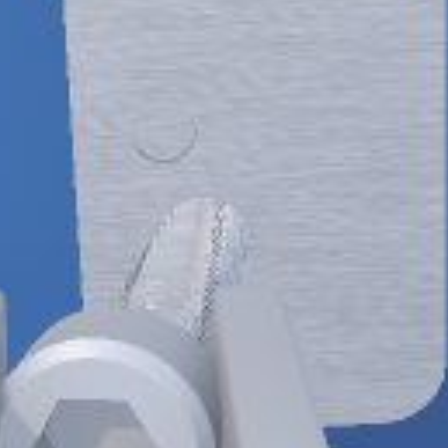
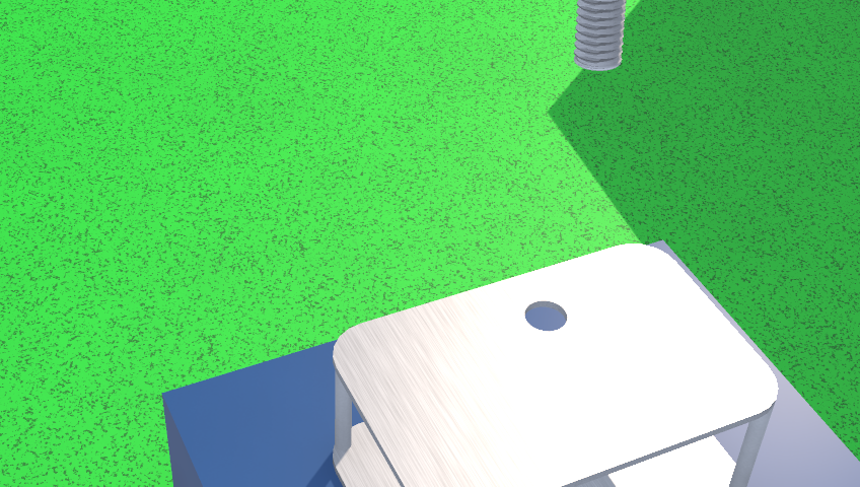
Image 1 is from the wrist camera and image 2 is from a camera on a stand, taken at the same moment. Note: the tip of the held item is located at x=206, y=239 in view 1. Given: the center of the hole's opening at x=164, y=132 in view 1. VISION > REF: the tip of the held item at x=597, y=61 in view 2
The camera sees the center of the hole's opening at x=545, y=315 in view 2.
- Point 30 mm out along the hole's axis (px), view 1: x=171, y=164
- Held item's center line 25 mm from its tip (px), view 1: x=179, y=291
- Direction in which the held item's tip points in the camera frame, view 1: [0.18, -0.19, 0.97]
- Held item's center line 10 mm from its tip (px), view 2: x=600, y=23
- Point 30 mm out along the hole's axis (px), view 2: x=557, y=238
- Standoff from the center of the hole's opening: 88.5 mm
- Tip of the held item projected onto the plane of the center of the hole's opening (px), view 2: x=556, y=317
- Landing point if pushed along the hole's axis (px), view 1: x=172, y=119
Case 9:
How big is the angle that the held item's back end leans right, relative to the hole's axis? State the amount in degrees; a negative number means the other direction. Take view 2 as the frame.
-5
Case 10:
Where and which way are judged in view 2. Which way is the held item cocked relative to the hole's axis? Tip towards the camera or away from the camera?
Towards
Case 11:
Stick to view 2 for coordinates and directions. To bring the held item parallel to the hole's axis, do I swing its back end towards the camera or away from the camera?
Towards
